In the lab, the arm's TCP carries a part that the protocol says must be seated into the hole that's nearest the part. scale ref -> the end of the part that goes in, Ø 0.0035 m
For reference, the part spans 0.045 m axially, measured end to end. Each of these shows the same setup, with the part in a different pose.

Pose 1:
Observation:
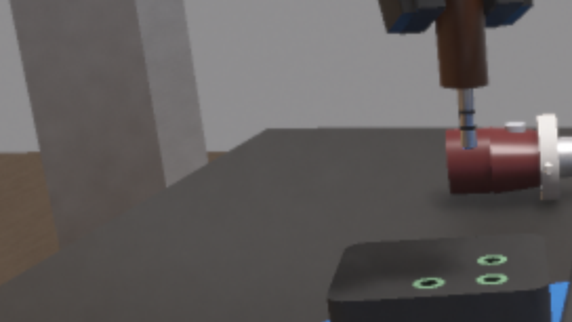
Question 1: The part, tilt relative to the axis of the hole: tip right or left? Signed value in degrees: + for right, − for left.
0
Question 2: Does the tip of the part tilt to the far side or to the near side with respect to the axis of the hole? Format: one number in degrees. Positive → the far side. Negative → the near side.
0
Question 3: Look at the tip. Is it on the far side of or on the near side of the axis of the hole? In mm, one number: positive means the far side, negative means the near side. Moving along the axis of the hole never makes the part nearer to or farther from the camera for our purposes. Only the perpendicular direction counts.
-1.1
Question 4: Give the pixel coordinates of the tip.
[469, 147]
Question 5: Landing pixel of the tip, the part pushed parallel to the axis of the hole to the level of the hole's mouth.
[478, 262]

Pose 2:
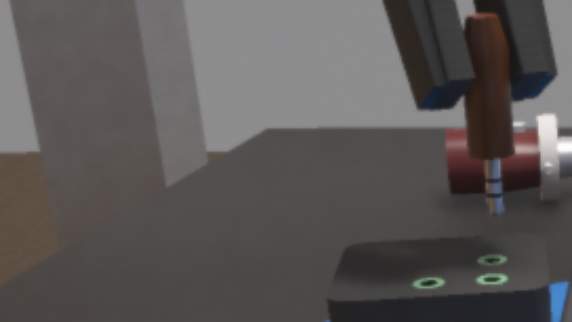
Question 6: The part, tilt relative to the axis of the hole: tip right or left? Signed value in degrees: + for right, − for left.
0
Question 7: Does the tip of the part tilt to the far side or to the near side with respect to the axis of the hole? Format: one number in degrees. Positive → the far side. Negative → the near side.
0
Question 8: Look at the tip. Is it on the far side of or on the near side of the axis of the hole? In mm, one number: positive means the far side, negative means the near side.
1.6
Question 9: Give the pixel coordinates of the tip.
[495, 213]
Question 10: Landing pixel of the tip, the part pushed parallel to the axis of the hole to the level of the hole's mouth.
[498, 257]

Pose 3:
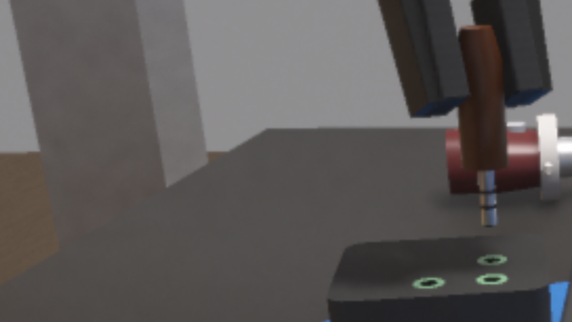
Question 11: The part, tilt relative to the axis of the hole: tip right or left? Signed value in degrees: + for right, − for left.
0
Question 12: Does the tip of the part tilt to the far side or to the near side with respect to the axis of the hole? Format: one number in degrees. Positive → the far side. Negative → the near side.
0
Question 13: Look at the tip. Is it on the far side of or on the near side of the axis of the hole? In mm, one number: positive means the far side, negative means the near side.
0.0
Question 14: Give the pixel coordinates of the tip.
[489, 225]
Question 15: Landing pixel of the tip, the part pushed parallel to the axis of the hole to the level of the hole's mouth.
[492, 260]

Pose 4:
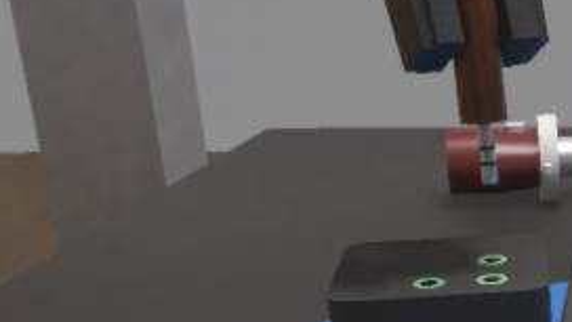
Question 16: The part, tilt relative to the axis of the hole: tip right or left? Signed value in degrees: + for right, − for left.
2
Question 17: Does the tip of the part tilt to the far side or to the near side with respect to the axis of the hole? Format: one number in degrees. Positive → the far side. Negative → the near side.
-5
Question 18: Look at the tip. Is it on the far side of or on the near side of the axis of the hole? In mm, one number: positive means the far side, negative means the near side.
-2.8
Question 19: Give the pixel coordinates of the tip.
[490, 183]
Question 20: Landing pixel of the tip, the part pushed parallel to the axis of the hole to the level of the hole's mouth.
[496, 263]

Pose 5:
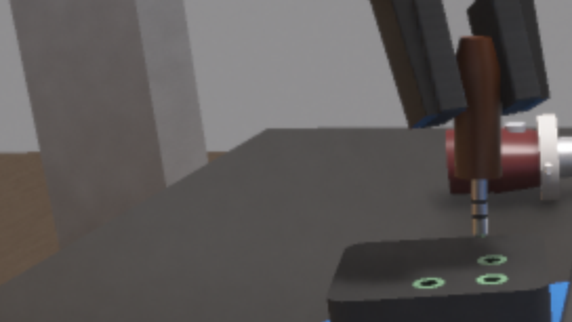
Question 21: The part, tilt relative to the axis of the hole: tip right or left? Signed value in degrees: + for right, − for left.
-3
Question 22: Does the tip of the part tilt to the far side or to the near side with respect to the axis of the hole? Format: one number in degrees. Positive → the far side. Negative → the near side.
-3
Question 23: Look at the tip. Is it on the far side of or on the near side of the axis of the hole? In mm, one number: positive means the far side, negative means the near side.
0.6
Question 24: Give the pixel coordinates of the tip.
[480, 235]
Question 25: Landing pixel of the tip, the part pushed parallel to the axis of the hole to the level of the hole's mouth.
[481, 260]

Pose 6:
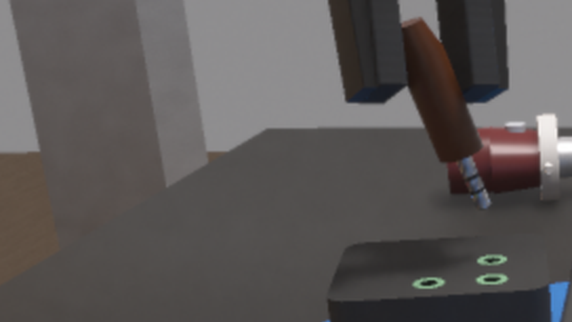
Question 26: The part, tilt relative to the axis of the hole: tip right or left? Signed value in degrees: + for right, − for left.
17
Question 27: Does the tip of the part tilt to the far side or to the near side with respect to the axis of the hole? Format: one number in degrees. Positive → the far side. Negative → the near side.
4
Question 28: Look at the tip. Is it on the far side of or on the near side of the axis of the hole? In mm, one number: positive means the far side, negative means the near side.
3.2
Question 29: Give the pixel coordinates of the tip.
[484, 207]
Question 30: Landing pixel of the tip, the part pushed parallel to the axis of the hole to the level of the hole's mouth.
[487, 256]
